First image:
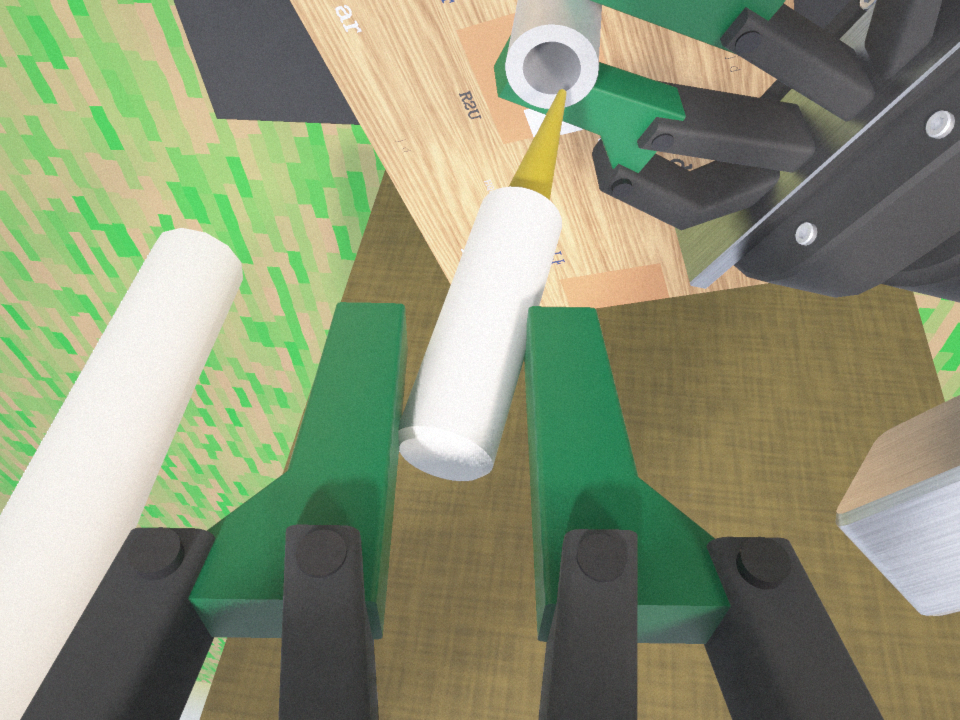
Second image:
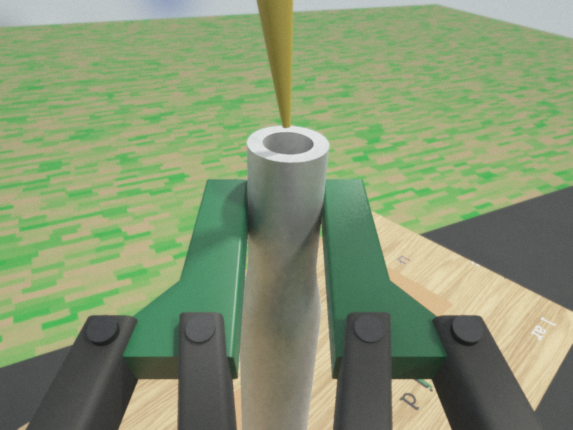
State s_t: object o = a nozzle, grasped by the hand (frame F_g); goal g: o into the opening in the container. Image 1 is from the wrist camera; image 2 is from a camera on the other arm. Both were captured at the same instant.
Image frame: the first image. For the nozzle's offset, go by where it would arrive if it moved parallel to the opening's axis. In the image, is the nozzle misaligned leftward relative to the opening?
No
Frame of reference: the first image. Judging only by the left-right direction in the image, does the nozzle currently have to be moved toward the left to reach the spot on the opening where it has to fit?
Yes
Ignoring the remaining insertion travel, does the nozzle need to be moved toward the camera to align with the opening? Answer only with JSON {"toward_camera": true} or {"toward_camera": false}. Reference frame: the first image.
{"toward_camera": true}
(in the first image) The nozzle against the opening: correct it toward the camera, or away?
toward the camera
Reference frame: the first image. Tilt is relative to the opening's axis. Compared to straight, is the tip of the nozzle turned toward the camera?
Yes
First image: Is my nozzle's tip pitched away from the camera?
No.
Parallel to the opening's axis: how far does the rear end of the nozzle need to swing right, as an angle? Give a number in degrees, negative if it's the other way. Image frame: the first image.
8
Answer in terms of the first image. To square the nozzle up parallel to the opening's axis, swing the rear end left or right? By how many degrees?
Right, 8 degrees
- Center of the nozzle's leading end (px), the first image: [562, 92]
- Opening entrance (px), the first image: [551, 68]
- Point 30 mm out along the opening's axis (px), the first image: [537, 184]
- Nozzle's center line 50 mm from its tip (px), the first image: [483, 330]
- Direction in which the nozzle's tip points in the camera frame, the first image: [0.27, -0.81, 0.53]
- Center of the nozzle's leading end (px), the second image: [286, 126]
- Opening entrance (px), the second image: [288, 142]
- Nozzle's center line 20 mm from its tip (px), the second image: [275, 6]
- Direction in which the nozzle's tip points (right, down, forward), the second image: [0.09, 0.87, 0.48]
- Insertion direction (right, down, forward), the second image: [-0.04, 0.83, 0.56]
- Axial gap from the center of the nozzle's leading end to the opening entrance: 4.4 mm
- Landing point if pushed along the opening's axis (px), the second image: [285, 148]
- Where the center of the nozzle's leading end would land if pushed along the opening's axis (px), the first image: [563, 78]
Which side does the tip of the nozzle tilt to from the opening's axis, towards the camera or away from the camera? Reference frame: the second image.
Towards
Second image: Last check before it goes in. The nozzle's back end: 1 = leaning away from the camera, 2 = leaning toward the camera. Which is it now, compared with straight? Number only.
1
